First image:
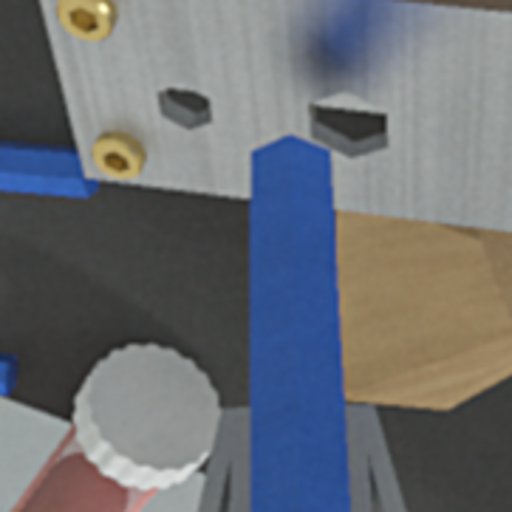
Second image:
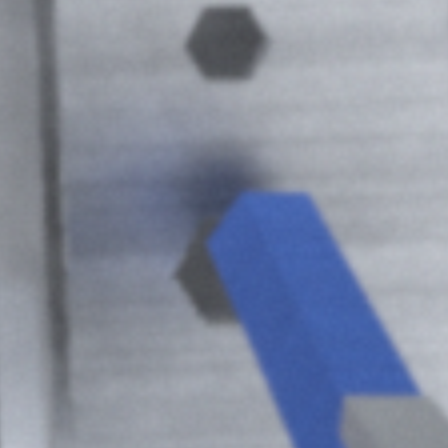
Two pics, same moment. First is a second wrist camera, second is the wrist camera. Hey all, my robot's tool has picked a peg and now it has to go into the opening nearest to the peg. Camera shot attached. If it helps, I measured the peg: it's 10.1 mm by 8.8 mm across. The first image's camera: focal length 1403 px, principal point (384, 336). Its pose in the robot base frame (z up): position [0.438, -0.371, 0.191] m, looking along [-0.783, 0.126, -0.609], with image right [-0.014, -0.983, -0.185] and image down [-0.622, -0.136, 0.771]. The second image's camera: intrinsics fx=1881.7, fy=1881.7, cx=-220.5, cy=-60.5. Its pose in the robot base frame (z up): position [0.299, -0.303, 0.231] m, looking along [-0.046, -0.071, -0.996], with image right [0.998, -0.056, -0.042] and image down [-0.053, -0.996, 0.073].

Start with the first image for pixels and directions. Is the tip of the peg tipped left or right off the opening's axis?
left

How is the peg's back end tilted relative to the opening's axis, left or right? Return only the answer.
right

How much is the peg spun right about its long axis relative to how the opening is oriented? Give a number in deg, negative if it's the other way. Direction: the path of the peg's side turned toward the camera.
3

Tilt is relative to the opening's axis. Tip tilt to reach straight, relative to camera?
4° toward the camera.

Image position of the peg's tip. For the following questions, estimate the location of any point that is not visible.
(291, 167)

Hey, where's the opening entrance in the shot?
(347, 126)

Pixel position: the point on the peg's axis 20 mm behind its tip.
(295, 306)

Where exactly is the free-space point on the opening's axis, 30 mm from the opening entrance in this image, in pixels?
(287, 330)

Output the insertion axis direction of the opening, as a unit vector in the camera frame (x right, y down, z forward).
[0.18, -0.77, 0.61]

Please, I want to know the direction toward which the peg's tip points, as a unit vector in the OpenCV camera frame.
[-0.06, -0.77, 0.63]

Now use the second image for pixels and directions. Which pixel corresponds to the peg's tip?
(271, 242)

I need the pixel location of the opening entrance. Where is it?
(236, 272)

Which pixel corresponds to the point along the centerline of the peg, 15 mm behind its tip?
(320, 341)

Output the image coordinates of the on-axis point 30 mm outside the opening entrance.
(326, 384)

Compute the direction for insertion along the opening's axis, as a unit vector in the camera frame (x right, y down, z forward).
[0.04, -0.07, 1.00]

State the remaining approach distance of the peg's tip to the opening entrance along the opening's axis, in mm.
9 mm

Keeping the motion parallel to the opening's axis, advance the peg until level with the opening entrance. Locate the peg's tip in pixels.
(248, 218)

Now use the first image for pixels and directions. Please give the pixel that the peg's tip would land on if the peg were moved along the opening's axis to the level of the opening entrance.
(308, 114)

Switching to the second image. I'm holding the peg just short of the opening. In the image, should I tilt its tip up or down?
Down

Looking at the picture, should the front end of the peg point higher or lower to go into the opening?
lower

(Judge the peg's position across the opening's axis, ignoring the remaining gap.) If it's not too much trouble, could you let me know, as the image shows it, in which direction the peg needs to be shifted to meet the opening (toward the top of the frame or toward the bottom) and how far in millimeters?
Toward the bottom of the frame, 5 mm

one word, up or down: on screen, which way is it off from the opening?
up
